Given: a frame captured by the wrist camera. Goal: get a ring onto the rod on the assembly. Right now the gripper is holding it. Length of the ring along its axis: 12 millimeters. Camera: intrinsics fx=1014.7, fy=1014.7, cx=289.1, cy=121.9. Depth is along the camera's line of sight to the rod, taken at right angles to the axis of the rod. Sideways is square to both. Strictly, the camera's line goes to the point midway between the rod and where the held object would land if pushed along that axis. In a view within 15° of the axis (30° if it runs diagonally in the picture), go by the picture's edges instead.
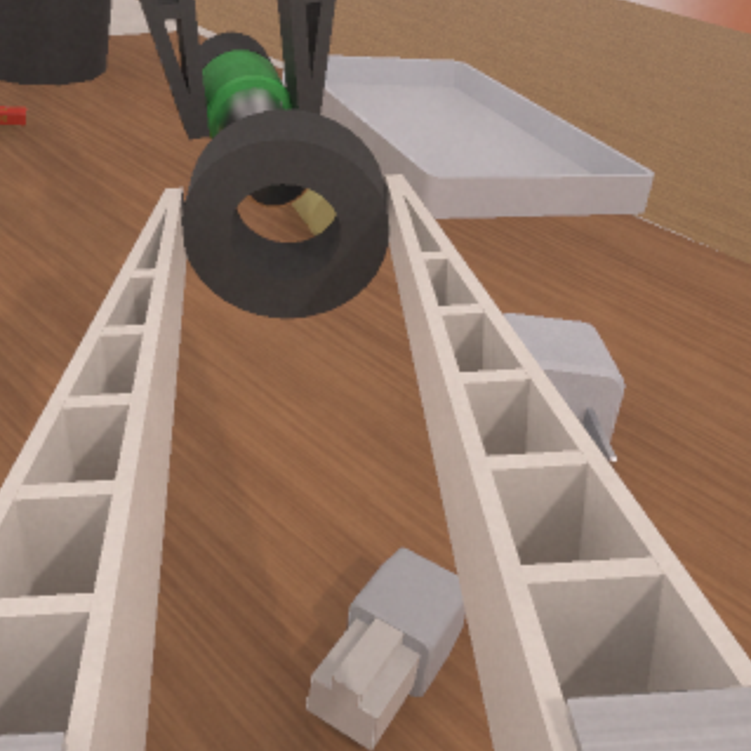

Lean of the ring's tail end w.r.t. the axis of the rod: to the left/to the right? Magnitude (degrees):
14 deg left
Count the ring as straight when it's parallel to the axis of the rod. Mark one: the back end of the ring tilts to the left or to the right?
left
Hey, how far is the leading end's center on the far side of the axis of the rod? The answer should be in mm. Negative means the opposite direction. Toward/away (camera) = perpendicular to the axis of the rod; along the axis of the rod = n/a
+1
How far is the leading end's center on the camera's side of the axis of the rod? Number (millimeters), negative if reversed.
-1
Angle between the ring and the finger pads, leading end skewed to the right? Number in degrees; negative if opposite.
+4
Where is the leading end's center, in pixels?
[287, 197]
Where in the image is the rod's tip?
[277, 176]
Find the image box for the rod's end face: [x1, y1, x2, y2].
[244, 145, 310, 206]
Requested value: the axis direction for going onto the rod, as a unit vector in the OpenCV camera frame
[-0.22, -0.41, 0.88]
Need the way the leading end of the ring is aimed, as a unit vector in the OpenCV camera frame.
[0.03, -0.43, 0.90]
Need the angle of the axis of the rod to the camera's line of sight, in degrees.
30
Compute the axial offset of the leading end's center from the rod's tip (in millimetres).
6
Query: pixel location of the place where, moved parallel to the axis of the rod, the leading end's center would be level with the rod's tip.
[280, 182]
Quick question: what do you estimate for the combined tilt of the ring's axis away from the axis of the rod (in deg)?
15
